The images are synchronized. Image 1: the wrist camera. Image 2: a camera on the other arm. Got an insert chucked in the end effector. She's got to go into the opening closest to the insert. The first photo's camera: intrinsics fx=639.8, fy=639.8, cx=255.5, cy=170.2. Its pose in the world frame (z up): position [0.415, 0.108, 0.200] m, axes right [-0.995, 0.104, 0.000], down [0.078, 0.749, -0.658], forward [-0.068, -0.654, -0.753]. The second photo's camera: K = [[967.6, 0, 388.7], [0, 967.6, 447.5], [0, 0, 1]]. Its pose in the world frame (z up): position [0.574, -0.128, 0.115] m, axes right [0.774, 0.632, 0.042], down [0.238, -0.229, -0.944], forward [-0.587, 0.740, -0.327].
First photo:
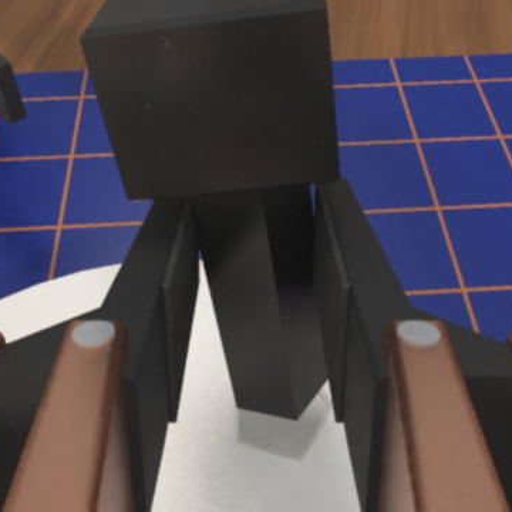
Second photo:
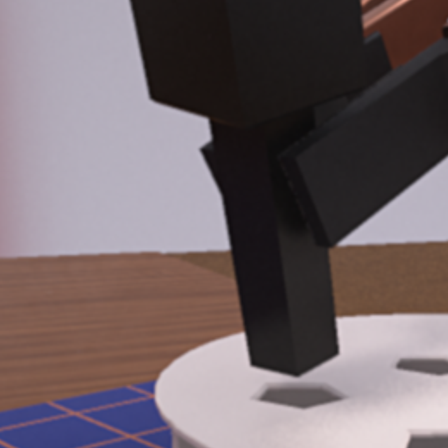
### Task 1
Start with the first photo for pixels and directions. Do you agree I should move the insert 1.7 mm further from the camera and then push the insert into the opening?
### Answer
No. That move goes the wrong way. Swing the insert's top 9° to the right and 15° nearer to the camera, pivoting on its tip. Move the insert 1.7 mm nearer to the camera. Then guide it straight in.
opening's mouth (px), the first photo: (279, 406)
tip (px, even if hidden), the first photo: (280, 382)
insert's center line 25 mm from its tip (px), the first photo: (266, 305)
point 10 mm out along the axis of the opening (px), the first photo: (280, 390)
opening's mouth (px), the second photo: (298, 393)
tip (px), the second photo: (294, 356)
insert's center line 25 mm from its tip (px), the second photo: (282, 268)
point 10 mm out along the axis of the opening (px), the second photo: (299, 356)
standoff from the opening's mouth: 10.3 mm
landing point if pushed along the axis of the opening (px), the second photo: (294, 395)
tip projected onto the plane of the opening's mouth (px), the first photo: (278, 399)
